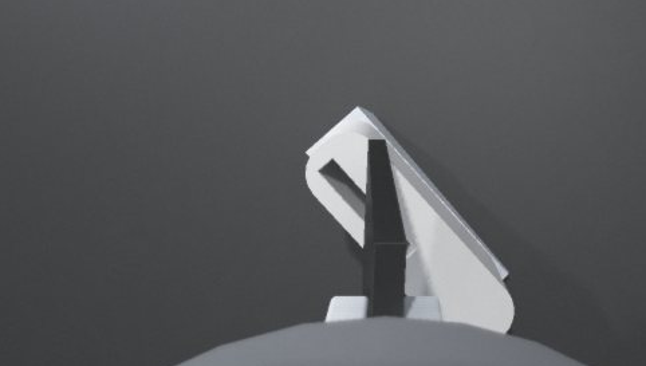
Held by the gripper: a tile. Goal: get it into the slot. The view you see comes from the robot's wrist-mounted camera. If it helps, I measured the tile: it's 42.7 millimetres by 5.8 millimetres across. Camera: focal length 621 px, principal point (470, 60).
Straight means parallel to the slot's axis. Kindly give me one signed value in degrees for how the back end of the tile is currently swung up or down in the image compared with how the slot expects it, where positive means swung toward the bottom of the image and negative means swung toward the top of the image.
+3°
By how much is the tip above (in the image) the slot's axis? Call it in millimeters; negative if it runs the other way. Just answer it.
+5.1
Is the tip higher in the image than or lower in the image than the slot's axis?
Higher
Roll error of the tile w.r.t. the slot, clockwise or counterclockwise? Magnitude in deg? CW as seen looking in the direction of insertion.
Clockwise, 44 degrees
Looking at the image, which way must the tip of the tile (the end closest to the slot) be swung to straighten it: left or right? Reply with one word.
right
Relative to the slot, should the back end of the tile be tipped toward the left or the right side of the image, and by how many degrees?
Toward the left side, 3 degrees
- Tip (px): (374, 202)
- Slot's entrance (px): (367, 210)
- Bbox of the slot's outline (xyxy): [318, 158, 415, 262]
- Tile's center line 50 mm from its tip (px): (378, 257)
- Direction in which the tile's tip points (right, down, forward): [-0.17, -0.06, 0.98]
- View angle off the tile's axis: 16 degrees
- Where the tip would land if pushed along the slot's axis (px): (374, 196)
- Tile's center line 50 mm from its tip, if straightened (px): (368, 247)
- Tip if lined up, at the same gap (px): (366, 217)
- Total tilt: 4 degrees
